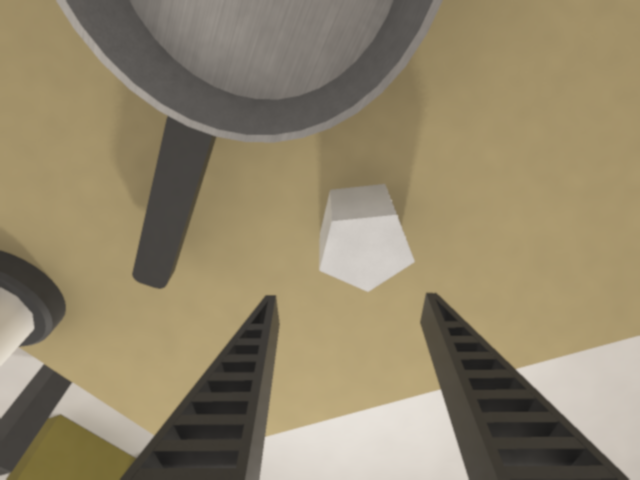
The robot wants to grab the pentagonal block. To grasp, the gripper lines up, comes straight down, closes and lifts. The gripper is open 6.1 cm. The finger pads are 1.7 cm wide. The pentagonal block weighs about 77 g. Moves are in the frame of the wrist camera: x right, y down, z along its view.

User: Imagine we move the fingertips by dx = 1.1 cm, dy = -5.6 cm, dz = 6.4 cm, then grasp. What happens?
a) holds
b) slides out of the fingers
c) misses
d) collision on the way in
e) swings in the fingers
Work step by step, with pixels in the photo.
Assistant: Open fingertips: [309, 197] and [409, 195]
Their height above the table: 1.3 cm
Way in: clear.
The fingers overlap it by 2.7 cm from their tips.
Width at the pads: 4.0 cm
Once gripped, the pads press on it about 20° from head-on.
Weight: about 77 g
Center of mass: [362, 235], 2.2 cm horizontally from the middle of where it's gripped
The pads can hold that.
Answer: a

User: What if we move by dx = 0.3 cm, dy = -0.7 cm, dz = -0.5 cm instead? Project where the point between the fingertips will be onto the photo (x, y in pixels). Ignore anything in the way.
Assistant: [358, 293]

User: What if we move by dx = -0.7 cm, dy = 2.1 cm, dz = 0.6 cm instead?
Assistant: [333, 353]
